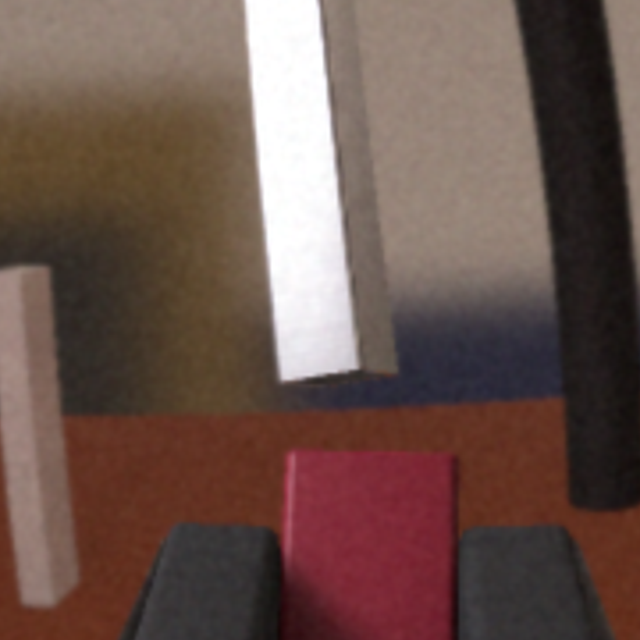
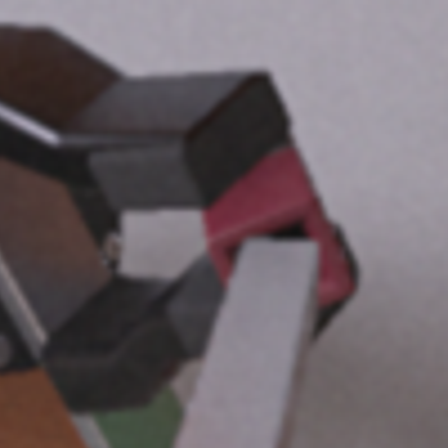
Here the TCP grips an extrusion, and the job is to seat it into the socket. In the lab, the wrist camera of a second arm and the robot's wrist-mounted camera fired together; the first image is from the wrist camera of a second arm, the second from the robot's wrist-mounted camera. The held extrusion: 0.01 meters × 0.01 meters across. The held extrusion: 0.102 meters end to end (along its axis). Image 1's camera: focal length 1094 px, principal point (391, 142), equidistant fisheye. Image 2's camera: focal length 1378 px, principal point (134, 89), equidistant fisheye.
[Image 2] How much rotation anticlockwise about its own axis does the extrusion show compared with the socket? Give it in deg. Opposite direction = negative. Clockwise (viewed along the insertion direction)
-22
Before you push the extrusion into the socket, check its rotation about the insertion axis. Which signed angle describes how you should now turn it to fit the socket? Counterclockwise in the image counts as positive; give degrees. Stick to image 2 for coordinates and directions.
+22°
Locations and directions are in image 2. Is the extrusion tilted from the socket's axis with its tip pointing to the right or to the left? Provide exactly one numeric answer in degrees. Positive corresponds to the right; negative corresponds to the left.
12
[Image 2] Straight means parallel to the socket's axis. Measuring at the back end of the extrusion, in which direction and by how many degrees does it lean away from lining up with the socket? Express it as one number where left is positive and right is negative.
+12°
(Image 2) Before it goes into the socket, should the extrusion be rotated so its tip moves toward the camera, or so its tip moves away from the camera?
It should be rotated so its tip moves toward the camera.
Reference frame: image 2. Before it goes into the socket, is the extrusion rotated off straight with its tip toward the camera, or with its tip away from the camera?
It's rotated with its tip away from the camera.
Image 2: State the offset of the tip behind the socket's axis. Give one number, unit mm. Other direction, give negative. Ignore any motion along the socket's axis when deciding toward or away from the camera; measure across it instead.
-4.1
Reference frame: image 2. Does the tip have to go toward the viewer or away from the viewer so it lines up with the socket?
away
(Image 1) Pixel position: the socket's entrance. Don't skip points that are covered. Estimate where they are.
(375, 469)
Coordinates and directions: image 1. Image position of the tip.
(339, 378)
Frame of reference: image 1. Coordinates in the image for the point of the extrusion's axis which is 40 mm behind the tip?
(304, 37)
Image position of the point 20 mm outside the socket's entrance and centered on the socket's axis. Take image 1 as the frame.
(380, 291)
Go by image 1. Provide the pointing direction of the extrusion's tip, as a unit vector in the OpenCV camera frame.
[0.12, 0.94, -0.32]
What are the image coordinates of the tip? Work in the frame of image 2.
(280, 275)
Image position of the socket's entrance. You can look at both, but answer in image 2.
(282, 267)
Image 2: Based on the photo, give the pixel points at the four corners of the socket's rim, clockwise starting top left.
(233, 251), (303, 222), (329, 283), (261, 311)
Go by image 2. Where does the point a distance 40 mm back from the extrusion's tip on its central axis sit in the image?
(241, 424)
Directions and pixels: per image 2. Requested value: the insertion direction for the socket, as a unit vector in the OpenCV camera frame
[-0.03, -0.33, 0.94]
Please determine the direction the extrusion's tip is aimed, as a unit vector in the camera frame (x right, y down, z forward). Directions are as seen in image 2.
[0.20, -0.27, 0.94]
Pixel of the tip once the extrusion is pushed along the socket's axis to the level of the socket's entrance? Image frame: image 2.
(271, 243)
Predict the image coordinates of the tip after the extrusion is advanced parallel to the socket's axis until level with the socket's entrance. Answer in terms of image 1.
(335, 468)
